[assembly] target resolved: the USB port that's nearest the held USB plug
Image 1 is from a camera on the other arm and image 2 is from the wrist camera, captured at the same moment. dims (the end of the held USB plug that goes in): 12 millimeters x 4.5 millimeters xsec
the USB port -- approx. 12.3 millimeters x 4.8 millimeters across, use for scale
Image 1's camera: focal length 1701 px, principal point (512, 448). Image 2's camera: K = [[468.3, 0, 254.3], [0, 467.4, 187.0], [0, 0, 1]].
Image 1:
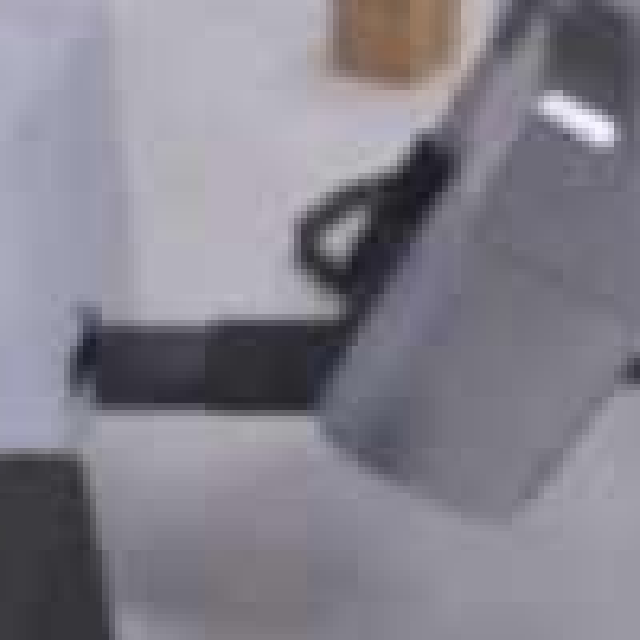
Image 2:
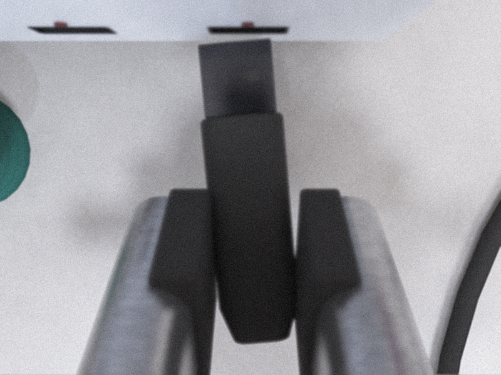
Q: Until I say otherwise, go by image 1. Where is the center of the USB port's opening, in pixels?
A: (84, 352)
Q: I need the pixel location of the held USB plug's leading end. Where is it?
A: (99, 366)
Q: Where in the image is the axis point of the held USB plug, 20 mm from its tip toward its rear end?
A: (284, 365)
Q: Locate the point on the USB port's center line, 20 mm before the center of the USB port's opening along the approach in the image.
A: (266, 361)
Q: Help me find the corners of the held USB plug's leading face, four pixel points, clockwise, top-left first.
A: (105, 320), (109, 355), (92, 413), (87, 377)
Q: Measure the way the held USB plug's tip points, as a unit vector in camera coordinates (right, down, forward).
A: [-1.00, 0.01, -0.05]
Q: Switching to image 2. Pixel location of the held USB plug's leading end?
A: (234, 43)
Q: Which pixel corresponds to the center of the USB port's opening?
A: (248, 30)
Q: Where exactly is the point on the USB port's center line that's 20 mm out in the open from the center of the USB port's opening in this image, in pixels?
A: (248, 151)
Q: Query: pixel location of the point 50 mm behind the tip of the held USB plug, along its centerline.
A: (261, 329)
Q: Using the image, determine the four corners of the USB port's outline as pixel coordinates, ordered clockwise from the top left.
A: (209, 27), (286, 27), (284, 33), (212, 33)
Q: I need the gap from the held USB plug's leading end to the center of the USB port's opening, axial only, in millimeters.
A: 2.1 mm
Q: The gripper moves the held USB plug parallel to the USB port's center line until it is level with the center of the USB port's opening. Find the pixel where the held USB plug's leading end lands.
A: (234, 30)
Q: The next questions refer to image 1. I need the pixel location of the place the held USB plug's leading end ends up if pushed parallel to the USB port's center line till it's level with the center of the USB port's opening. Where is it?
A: (79, 365)
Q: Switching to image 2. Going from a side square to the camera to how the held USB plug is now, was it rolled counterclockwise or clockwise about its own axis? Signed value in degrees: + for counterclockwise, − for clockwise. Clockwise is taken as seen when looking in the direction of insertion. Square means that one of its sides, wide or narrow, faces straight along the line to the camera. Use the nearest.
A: 1
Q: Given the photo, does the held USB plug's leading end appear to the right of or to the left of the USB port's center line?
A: Left
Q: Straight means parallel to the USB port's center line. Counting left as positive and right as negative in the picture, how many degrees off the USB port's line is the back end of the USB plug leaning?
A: -5°
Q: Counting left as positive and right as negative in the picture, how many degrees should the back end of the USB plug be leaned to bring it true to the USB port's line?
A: 5°
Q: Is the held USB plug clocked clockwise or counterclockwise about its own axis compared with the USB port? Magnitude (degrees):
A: 0°
